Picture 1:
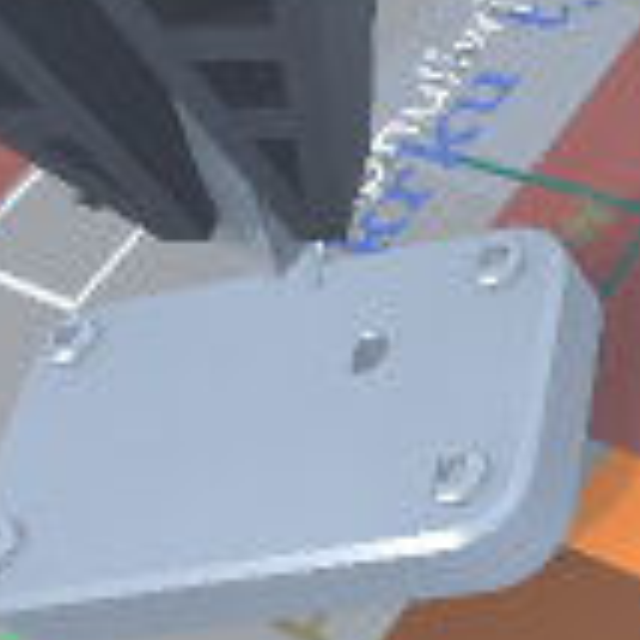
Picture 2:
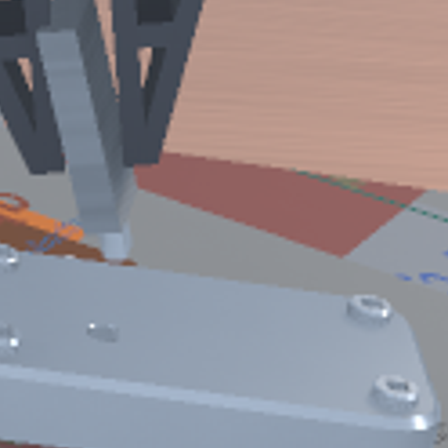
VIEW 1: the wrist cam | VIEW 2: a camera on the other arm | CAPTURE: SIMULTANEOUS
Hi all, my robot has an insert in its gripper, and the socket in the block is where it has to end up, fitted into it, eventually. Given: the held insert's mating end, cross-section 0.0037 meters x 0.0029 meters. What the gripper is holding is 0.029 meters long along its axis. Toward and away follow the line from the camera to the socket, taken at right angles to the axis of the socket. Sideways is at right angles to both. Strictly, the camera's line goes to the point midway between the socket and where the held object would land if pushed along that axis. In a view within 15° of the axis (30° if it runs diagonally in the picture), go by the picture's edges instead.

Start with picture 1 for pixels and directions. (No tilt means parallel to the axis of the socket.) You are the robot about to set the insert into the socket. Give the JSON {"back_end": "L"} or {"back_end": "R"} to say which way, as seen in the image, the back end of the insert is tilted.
{"back_end": "R"}
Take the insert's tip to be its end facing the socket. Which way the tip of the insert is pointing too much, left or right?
It points too much to the left.
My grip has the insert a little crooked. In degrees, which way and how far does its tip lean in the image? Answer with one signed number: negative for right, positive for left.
20°
